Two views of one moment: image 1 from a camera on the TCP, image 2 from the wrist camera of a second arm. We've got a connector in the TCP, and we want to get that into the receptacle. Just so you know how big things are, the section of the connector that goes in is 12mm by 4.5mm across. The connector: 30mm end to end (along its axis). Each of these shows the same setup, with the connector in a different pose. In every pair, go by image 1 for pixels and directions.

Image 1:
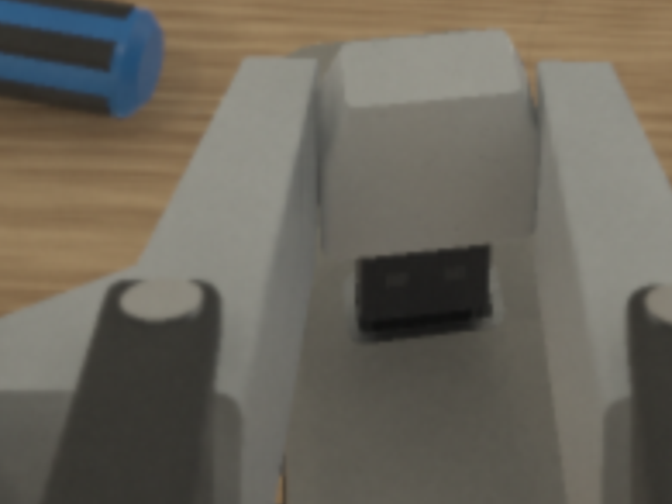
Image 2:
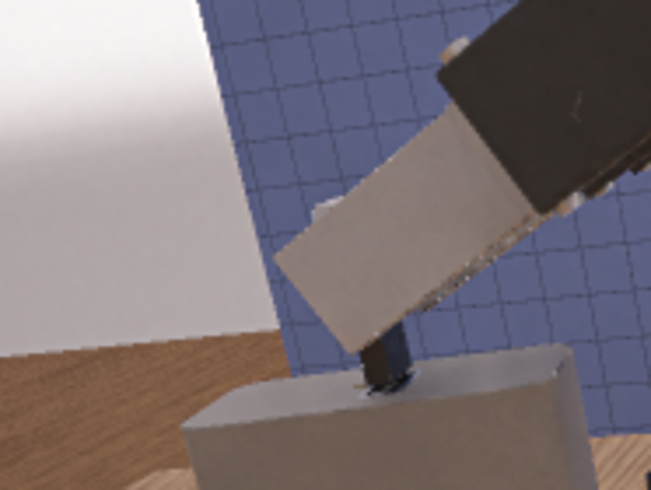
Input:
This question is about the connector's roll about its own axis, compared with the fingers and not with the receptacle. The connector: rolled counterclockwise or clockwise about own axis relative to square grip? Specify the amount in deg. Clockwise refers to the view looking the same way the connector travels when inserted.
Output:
8° counterclockwise
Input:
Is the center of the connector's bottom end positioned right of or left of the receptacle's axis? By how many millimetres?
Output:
0.2 mm left
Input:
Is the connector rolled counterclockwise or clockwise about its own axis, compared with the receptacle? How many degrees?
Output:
0°
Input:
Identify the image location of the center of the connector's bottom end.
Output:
(421, 293)

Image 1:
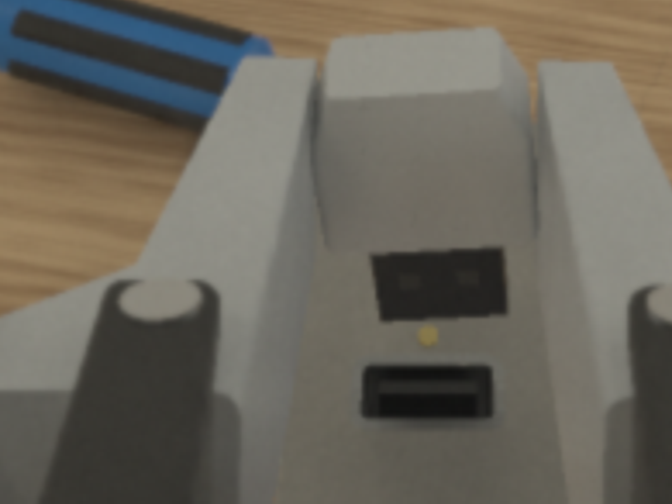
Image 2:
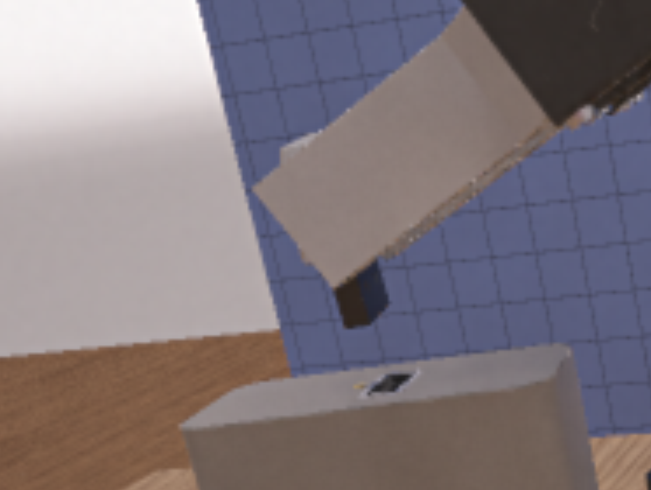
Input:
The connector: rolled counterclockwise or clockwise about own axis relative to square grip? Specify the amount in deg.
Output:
0°
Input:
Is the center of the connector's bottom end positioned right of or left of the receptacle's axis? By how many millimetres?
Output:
1.7 mm right
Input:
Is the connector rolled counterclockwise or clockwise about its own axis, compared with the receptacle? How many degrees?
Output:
0°
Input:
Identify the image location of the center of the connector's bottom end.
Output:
(444, 298)

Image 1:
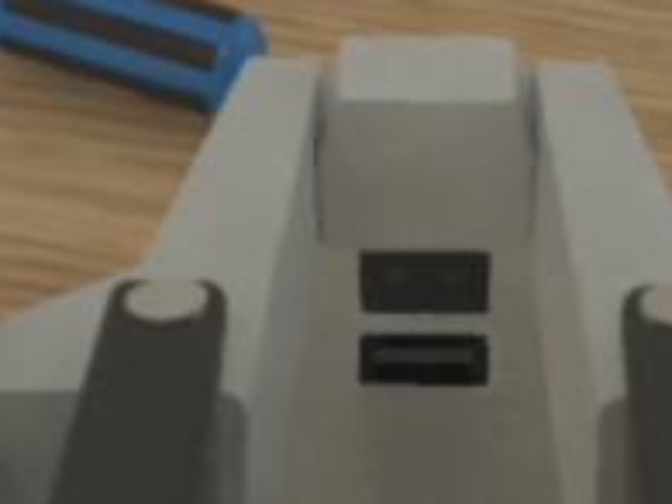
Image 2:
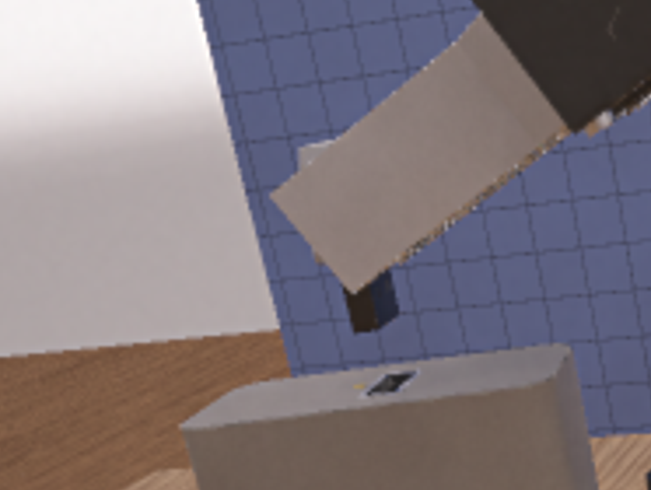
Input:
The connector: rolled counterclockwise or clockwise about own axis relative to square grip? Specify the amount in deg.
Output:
0°
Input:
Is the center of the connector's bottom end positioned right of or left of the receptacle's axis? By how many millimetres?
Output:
0.0 mm
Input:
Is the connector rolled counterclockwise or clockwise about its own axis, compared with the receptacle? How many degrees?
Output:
0°
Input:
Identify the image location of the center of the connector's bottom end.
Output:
(424, 292)

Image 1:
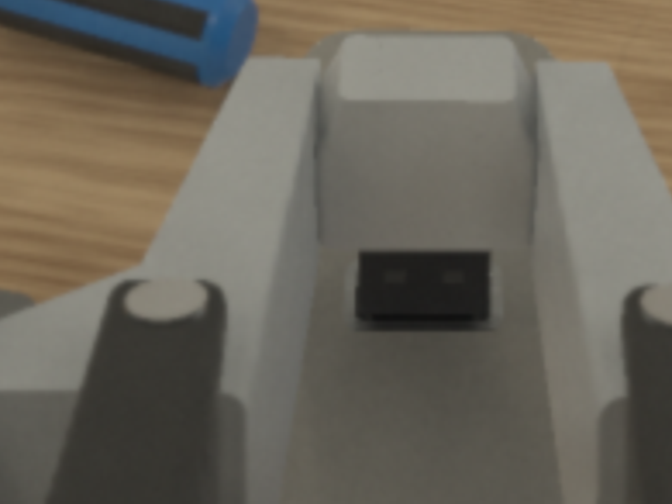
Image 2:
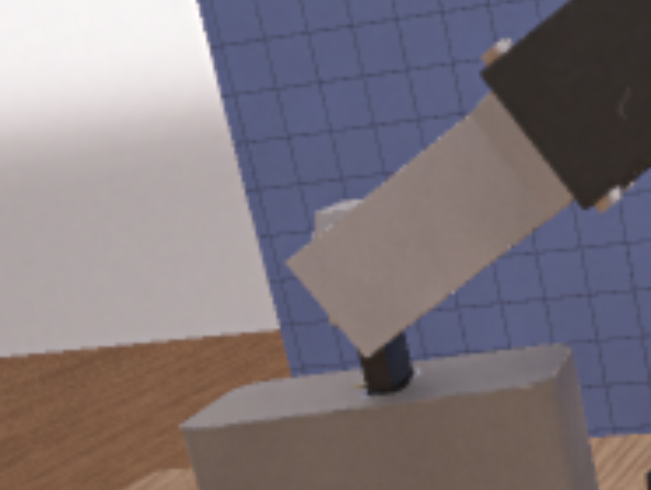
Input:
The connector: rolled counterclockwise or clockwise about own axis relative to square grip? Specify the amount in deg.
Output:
1° counterclockwise
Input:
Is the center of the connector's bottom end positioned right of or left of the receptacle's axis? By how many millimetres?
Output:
0.0 mm
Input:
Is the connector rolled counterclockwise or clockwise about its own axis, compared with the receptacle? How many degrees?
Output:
0°
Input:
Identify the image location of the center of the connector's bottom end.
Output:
(423, 293)
